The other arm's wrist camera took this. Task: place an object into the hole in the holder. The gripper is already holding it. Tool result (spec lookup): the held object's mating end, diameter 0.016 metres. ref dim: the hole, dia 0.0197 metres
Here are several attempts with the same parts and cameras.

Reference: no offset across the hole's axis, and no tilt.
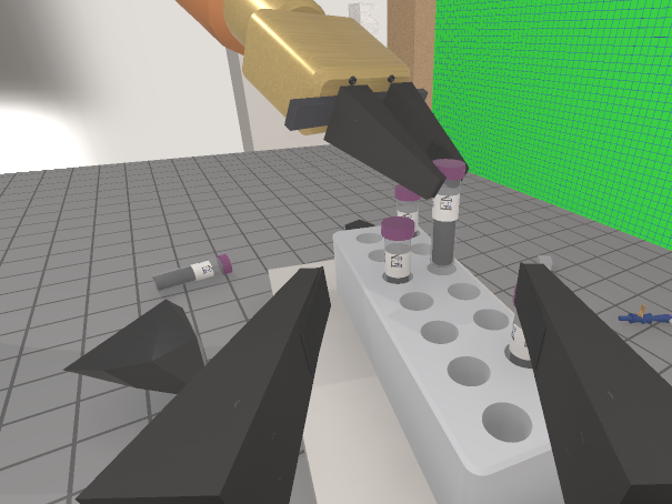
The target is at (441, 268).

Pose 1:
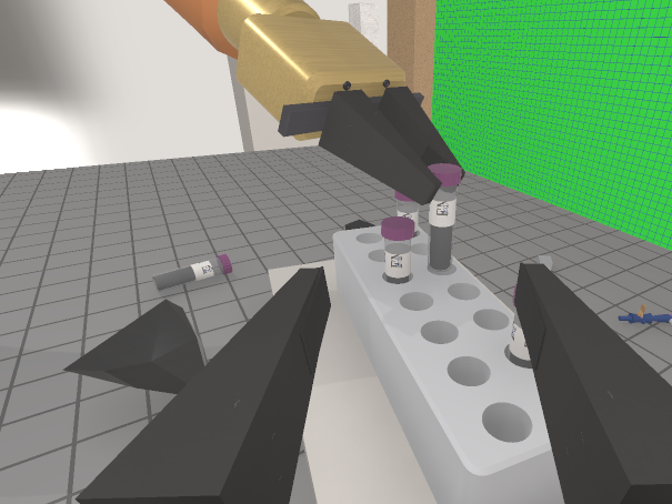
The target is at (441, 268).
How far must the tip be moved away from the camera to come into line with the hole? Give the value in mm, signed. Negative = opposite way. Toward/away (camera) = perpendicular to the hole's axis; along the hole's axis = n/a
1.6

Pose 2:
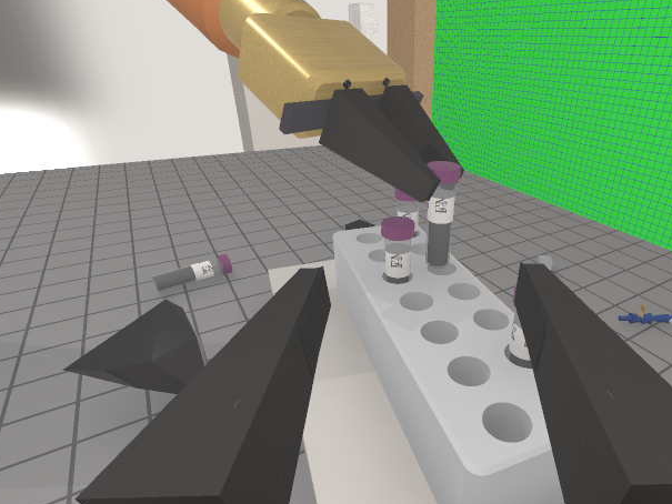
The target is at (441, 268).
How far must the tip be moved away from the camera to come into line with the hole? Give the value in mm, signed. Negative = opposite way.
-1.9

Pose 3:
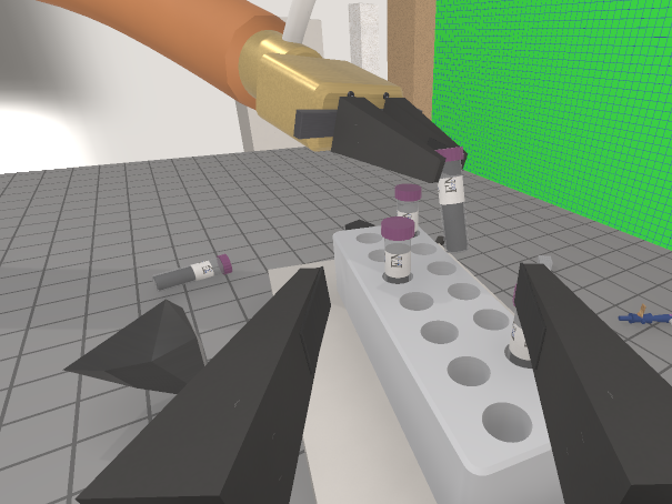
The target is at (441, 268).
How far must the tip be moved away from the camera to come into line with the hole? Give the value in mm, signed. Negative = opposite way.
-6.6

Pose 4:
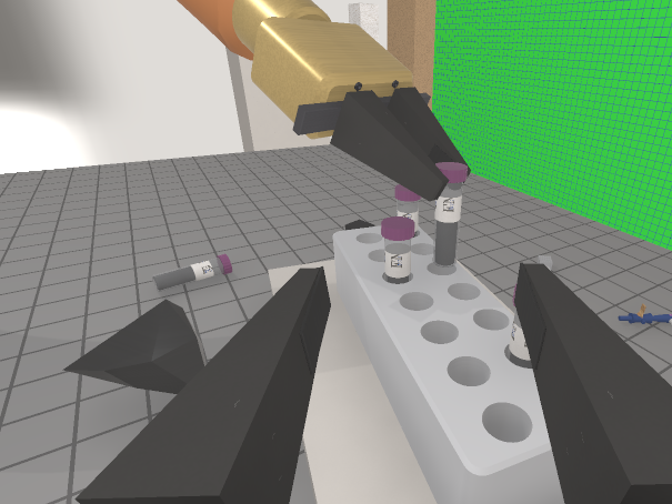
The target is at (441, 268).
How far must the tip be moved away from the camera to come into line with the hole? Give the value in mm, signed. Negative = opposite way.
-7.1
